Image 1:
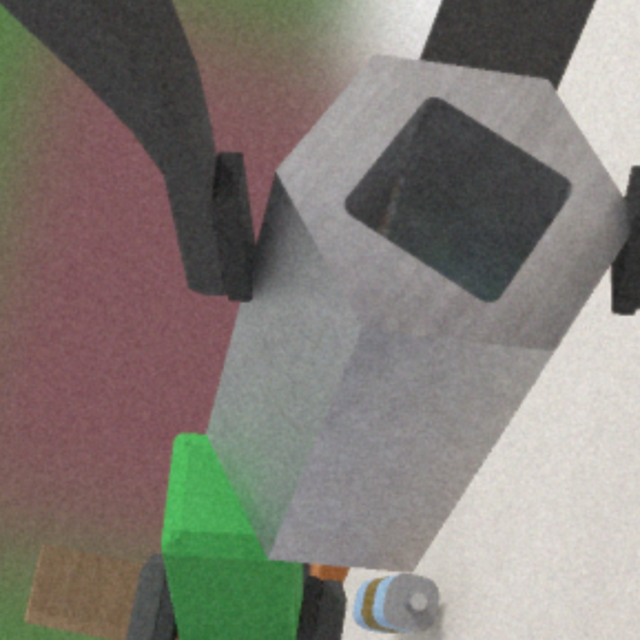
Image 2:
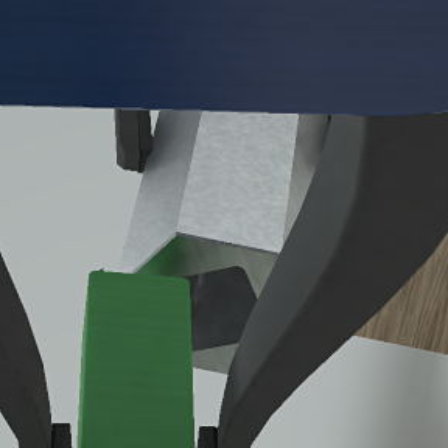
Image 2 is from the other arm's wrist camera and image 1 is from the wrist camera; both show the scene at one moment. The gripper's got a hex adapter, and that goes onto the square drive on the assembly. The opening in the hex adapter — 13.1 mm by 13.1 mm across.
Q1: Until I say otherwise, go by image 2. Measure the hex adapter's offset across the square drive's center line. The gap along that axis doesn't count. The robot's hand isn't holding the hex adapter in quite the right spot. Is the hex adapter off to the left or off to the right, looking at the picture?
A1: It's off to the right.

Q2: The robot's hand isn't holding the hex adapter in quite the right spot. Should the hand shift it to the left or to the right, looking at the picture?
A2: It should shift it to the left.

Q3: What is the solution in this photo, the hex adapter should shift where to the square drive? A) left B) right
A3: A

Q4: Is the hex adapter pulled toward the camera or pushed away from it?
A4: pushed

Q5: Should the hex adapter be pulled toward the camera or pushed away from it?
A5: pulled

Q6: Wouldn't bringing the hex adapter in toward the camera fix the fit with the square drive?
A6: Yes

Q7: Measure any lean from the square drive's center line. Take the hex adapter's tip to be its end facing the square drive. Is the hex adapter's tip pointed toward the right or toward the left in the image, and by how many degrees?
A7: Toward the left, 9°
